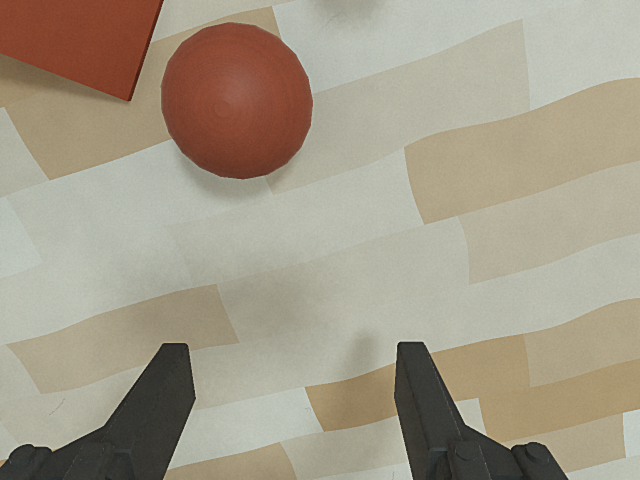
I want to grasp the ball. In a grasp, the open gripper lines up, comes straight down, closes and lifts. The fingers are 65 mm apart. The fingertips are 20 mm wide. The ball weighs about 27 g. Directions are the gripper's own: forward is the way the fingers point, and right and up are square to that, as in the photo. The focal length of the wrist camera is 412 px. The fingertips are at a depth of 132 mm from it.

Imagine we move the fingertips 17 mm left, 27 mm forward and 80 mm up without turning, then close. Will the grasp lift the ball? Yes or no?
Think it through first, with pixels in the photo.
Open fingertips: (135, 107) and (341, 104)
Their height above the table: 17 mm
Way in: clear.
The fingers overlap it by 28 mm from their tips.
Width at the pads: 44 mm
Once gripped, the pads press on it head-on.
Weight: about 27 g
Center of mass: (239, 105), 0 mm horizontally from the middle of where it's gripped
The pads can hold that.
Answer: Yes

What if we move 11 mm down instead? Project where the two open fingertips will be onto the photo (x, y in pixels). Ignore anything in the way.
(196, 398) and (393, 397)

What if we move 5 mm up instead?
(190, 360) and (396, 358)
